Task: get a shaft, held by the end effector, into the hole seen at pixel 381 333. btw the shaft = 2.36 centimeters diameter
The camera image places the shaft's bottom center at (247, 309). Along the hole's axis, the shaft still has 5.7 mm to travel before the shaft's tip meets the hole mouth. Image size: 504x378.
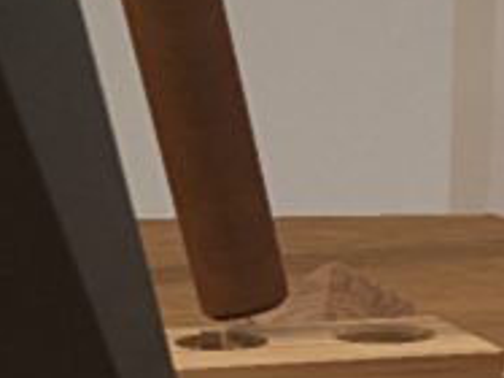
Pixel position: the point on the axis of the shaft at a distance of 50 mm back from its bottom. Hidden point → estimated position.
(198, 109)
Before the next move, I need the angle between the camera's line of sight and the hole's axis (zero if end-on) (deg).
80°
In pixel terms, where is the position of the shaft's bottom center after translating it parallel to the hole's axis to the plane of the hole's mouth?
(247, 331)
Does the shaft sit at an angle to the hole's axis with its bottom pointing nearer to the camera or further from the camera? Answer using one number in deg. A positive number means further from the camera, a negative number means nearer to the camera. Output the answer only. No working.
+4
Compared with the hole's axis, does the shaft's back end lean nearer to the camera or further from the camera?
Nearer
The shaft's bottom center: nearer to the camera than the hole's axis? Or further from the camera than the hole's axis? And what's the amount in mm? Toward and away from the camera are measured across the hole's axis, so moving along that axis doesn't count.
Hard to tell from this view: somewhere between 4 mm nearer and 12 mm further. I'd look again from closer, or from another side.
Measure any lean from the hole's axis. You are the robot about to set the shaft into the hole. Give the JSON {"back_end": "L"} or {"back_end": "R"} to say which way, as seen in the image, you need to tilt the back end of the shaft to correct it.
{"back_end": "R"}
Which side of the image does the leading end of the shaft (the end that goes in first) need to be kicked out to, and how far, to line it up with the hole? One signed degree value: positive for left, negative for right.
12°
